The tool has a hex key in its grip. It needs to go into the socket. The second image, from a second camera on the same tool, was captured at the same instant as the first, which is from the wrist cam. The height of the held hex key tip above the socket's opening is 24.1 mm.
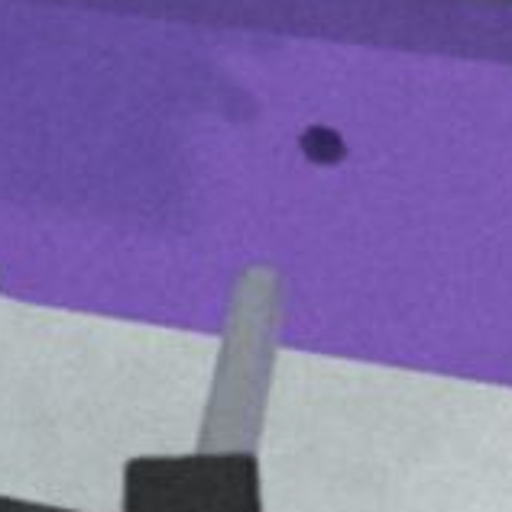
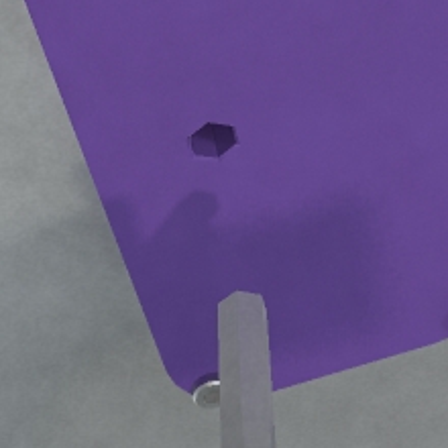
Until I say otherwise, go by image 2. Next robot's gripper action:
Swing the hex key's back end 7° to the right and 4° further from the camera, pivoting on its tip. Move the hex key 0.05 cm to the right and 0.21 cm nearer to the camera. Then slide it straight in.
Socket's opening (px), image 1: (321, 146)
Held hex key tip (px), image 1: (261, 285)
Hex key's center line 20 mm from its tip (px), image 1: (231, 426)
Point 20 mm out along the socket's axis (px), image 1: (288, 265)
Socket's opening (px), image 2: (213, 142)
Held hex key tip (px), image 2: (242, 305)
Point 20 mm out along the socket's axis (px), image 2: (238, 263)
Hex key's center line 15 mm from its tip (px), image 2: (247, 419)
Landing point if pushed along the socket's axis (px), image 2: (211, 155)
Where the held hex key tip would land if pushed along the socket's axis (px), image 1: (304, 140)
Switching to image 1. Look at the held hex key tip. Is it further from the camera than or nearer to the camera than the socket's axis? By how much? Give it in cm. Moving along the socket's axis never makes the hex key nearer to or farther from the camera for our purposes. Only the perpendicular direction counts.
Nearer, 0.02 cm
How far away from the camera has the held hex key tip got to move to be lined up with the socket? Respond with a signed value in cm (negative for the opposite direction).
0.02
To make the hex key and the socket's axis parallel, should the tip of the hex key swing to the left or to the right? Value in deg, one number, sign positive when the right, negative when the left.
3
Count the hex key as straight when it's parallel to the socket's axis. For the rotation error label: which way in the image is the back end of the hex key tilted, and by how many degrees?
Right, 3°
